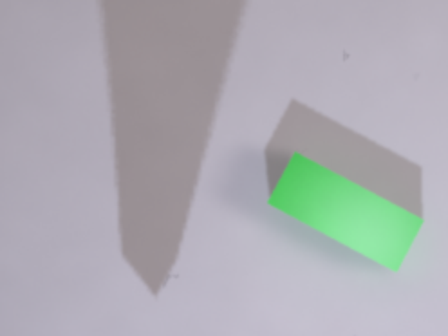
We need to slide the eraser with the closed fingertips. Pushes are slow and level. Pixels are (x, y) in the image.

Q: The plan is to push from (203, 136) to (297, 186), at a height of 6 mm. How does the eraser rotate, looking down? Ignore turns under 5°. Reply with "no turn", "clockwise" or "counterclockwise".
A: no turn
